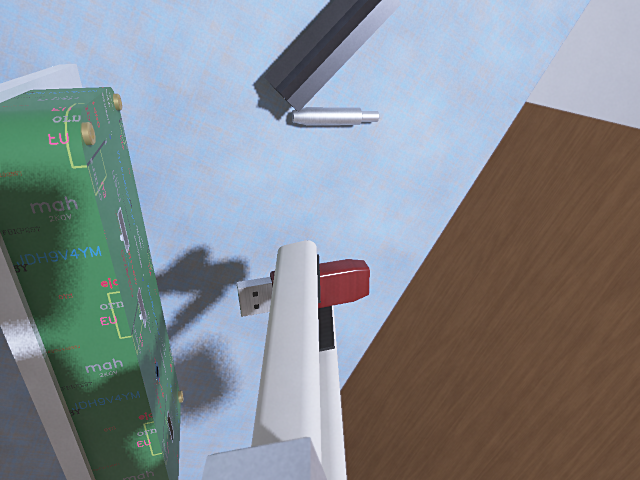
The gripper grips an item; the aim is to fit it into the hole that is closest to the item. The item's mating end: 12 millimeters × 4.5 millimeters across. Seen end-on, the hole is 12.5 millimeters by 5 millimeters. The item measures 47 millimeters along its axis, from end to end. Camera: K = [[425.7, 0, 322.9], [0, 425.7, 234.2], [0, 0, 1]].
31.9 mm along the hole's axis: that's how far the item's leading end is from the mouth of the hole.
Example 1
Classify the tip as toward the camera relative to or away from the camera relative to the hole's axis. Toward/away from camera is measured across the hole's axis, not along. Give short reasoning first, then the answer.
Tip at (238, 299), hole at (142, 307)
Gap along the axis ≈ 31.9 mm
Pushed straight in, it lands at (140, 315)
Its miss has a component of 2.0 px toward the camera
Scale that way ≈ 0.59 px/mm
Offset = 2.0 / 0.59 = 3.4 mm
So: toward
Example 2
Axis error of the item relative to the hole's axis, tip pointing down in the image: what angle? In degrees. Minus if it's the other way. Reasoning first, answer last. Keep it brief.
Tip at (238, 299)
30 mm back along its center line: (322, 285)
If it were straight, that would be at (322, 286)
The difference has a component of 1.3 px up in the image
At about 2.77 px/mm, that's 1.3 / 2.77 = 0.5 mm
Its tail end leans asin(0.5 / 30) = 1° that way, so its tip points down in the image
So: +1
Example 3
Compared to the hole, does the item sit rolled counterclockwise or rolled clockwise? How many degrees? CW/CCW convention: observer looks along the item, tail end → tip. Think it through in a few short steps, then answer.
Across its tip, its midline runs from (236, 285) to (240, 313)
Matched to the hole, that would run from (236, 285) to (240, 313)
So it's rolled about 0°
So: 0°
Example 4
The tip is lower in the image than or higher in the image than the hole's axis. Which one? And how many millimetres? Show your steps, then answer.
Tip at (238, 299), hole at (142, 307)
Gap along the axis ≈ 31.9 mm
Pushed straight in, it lands at (140, 315)
Its miss has a component of 7.4 px down in the image
Scale that way ≈ 3.02 px/mm
Offset = 7.4 / 3.02 = 2.5 mm
So: lower, 2.5 mm
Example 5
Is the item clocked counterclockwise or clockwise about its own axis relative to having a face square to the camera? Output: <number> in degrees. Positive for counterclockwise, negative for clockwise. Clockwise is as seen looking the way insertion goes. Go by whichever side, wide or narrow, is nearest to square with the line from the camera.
+35
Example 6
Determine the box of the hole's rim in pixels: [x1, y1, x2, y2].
[137, 288, 146, 326]
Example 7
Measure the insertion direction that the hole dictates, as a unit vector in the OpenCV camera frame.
[-0.96, 0.12, -0.24]
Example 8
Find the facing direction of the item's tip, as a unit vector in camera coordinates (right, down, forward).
[-0.96, 0.14, -0.23]
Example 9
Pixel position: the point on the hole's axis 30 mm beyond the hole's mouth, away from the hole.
(232, 293)
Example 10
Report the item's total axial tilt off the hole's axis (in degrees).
1°
